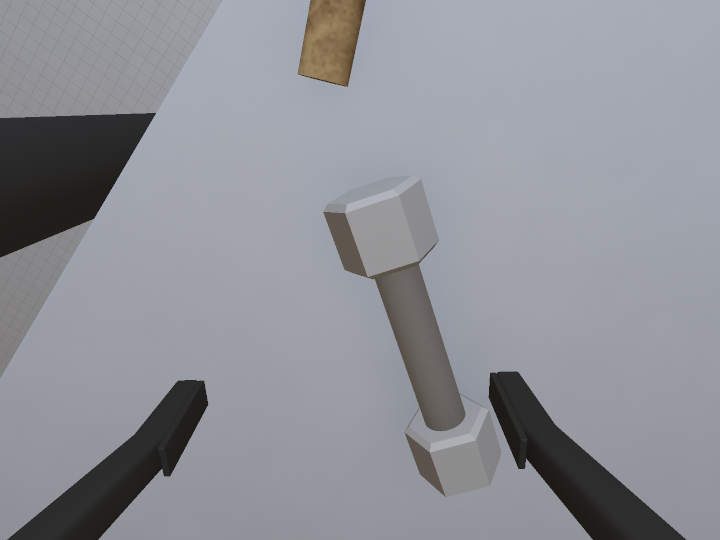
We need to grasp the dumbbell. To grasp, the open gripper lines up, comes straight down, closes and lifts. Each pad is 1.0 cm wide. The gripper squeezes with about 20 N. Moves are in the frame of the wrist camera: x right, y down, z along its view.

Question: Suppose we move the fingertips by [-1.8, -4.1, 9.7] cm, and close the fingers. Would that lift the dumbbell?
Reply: No
